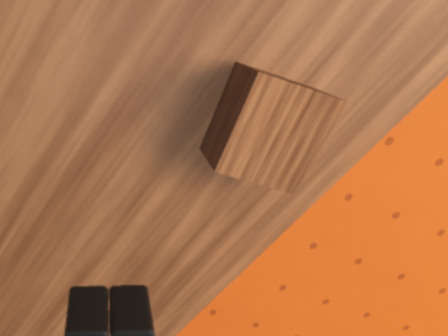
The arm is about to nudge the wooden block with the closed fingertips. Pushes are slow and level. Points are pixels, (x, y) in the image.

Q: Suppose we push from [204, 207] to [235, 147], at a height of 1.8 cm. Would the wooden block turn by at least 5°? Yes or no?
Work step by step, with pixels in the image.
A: In the image, it goes mostly up.
The center of mass is at [265, 128].
The push's line passes left of the center of mass.
Pushing up, left of the center of mass, turns it clockwise.
Answer: Yes
